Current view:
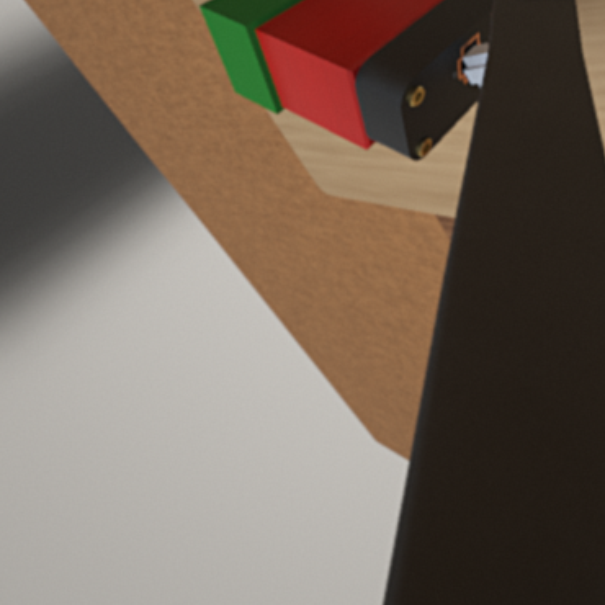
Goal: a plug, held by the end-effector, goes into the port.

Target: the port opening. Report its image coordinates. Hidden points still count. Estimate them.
(471, 58)
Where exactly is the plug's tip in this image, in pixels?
(477, 67)
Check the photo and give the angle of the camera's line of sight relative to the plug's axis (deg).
44 degrees
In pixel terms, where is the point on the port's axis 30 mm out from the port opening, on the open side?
(554, 90)
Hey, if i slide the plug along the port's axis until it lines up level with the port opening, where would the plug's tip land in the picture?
(466, 63)
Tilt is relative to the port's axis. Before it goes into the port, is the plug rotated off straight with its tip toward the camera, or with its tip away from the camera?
It's rotated with its tip away from the camera.
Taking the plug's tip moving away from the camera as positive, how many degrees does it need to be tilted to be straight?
-23°
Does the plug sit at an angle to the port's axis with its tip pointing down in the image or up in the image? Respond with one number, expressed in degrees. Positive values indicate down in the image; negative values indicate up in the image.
+21
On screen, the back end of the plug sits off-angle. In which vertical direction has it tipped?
Up
